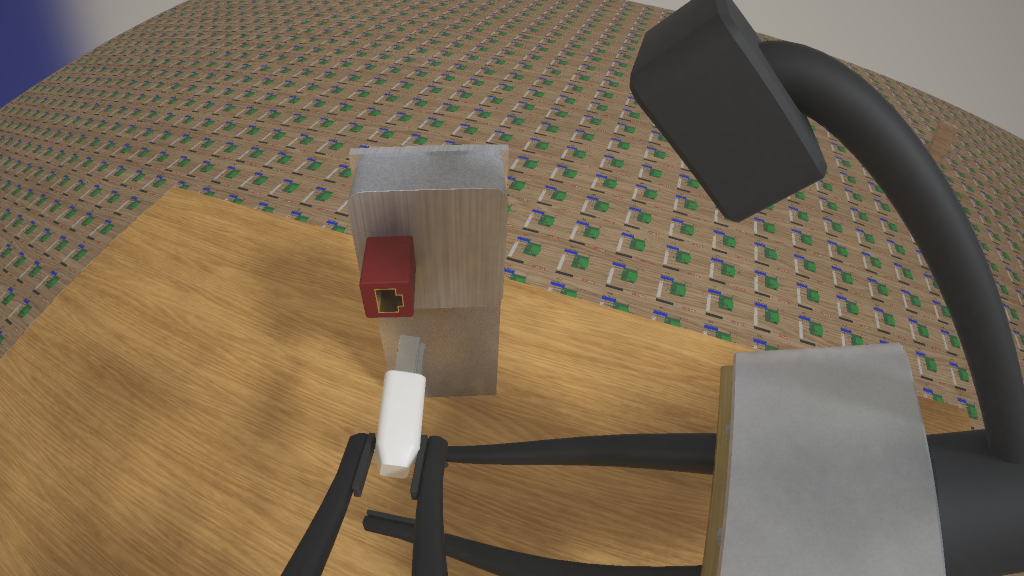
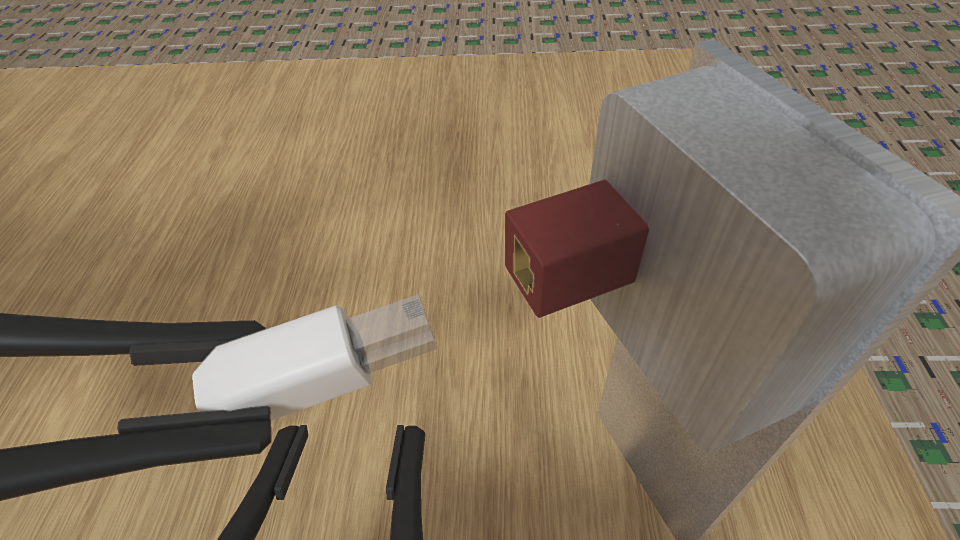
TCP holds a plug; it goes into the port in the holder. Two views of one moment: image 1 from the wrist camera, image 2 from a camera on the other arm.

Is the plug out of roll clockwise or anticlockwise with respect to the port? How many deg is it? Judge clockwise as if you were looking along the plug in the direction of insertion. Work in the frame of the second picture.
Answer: Clockwise, 12°

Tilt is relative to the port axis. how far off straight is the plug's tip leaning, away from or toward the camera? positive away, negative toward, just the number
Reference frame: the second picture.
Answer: -8°

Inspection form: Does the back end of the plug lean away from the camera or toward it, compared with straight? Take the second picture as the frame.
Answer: The back end leans 8° away from the camera.

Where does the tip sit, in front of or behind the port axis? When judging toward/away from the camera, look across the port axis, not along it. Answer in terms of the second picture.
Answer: In front

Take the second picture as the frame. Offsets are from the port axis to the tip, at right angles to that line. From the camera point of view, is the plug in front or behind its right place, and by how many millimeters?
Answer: In front, 10.2 mm
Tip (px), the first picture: (408, 344)
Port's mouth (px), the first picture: (386, 300)
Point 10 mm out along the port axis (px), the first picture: (385, 321)
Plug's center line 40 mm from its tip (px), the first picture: (395, 456)
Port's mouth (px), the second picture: (521, 265)
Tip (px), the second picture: (428, 319)
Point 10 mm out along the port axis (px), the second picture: (481, 279)
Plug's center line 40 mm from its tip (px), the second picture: (233, 388)
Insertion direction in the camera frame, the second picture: [0.92, -0.32, 0.22]
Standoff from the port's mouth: 25.5 mm
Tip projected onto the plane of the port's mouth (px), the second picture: (542, 279)
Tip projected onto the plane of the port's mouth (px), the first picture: (411, 290)

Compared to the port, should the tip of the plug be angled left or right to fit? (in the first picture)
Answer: Left.

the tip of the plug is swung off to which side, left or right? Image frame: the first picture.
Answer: right

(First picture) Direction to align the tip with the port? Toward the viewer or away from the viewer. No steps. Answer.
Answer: Away

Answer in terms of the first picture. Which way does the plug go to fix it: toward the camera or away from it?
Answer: Away from the camera, 6.8 mm.
